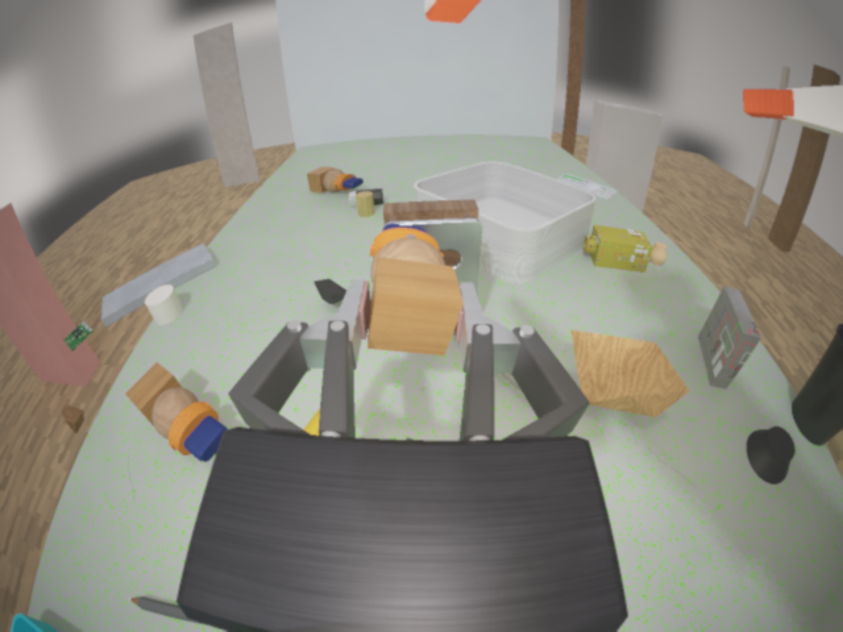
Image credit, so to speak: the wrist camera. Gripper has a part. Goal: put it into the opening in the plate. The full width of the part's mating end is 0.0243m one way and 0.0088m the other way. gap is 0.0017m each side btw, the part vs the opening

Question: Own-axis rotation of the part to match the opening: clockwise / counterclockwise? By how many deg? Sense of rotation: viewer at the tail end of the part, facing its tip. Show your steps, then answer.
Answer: Across its tip, its midline runs from (384, 228) to (424, 234)
Matched to the opening, that would run from (384, 233) to (425, 230)
So it's rolled about 14° clockwise
=> 14° counterclockwise
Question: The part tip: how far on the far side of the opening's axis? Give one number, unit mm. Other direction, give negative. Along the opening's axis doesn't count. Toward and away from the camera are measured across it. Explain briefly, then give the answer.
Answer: Tip at (405, 231), opening at (436, 259)
Gap along the axis ≈ 0.8 mm
Pushed straight in, it lands at (405, 230)
Its miss has a component of 30.8 px to the near side
Scale that way ≈ 1.6 px/mm
Offset = 30.8 / 1.6 = 19.2 mm
=> -19.2
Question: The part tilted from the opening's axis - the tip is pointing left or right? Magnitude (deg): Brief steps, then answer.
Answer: Tip at (405, 231)
50 mm back along its center line: (409, 287)
If it were straight, that would be at (404, 287)
The difference has a component of 5.6 px right
At about 2.43 px/mm, that's 5.6 / 2.43 = 2.3 mm
Its tail end leans asin(2.3 / 50) = 3° that way, so its tip points left
=> 3° left
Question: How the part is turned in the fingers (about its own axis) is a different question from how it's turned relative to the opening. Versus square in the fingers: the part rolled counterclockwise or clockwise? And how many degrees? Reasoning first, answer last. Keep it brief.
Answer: Across its tip, its midline runs from (384, 228) to (424, 234)
Square in the fingers, that would run from (384, 232) to (425, 231)
So it's rolled about 10° clockwise
=> 10° clockwise
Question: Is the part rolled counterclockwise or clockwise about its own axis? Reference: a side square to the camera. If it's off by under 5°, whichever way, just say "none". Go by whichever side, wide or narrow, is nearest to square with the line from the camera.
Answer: Clockwise
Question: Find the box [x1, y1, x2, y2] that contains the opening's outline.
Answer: [411, 249, 460, 269]
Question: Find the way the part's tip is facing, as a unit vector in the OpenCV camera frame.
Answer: [-0.08, -0.65, 0.76]
